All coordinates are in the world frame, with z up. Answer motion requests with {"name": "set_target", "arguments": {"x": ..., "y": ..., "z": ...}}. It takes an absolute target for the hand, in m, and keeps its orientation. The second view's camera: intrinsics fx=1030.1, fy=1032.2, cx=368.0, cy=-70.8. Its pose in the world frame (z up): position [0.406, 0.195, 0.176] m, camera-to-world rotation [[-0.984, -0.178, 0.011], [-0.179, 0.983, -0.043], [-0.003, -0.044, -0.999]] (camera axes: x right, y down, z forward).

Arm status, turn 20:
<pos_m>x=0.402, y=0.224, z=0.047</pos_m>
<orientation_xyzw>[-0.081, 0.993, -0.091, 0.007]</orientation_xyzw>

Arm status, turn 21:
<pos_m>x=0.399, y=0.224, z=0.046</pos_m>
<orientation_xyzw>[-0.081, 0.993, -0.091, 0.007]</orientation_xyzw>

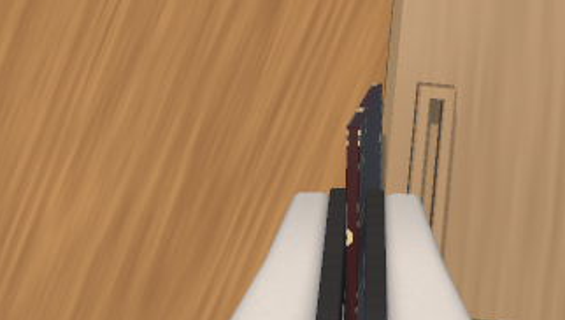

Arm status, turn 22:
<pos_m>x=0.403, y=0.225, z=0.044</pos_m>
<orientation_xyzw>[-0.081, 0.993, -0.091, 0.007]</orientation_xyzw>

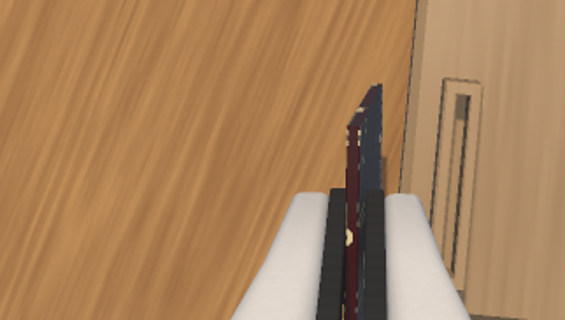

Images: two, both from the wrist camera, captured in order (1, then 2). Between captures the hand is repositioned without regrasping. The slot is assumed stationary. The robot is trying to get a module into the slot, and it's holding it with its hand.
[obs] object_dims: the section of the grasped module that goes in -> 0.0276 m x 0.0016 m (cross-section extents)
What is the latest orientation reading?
[-0.081, 0.993, -0.091, 0.007]
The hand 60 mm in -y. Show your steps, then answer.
Now at x=0.403, y=0.225, z=0.044
Move by x=0.000, y=-0.060, z=0.000
x: 0.403 + 0.000 = 0.403
y: 0.225 - 0.060 = 0.165
z: 0.044 + 0.000 = 0.044
Answer: {"name": "set_target", "arguments": {"x": 0.403, "y": 0.165, "z": 0.044}}
